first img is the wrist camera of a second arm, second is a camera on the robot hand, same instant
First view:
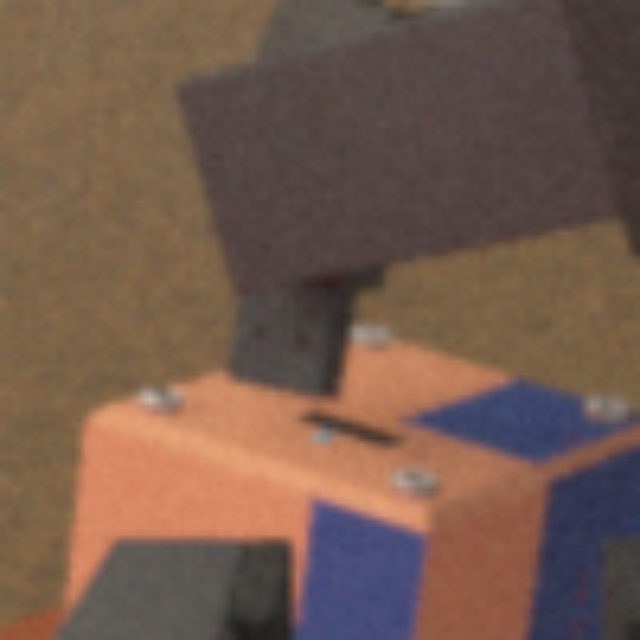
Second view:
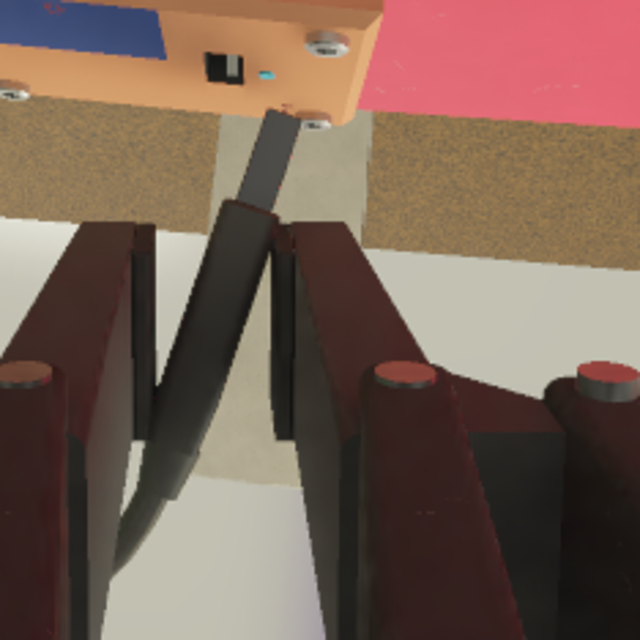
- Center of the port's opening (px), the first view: [351, 429]
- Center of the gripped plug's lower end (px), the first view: [282, 391]
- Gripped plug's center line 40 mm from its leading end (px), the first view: [347, 13]
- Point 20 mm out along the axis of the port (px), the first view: [374, 248]
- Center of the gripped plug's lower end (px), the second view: [283, 121]
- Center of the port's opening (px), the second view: [224, 69]
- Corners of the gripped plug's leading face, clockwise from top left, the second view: [267, 106], [303, 118], [298, 134], [265, 123]
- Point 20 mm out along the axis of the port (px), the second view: [205, 231]
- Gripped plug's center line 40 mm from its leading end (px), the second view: [176, 435]
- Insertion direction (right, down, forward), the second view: [0.11, -0.96, 0.25]
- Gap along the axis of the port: 4.6 mm
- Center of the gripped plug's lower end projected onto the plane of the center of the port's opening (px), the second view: [287, 85]
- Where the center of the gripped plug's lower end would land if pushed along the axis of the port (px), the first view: [277, 432]

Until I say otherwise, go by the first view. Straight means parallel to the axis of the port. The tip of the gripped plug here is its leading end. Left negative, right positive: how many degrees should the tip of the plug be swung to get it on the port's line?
3°

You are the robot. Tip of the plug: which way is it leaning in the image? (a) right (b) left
b

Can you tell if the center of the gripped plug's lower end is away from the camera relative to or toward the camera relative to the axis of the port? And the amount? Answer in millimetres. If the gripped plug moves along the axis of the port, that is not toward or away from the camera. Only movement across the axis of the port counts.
Toward, 4.3 mm

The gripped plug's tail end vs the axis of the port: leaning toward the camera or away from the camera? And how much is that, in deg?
Away, 13°

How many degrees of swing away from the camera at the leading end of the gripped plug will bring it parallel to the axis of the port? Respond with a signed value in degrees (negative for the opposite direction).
+13
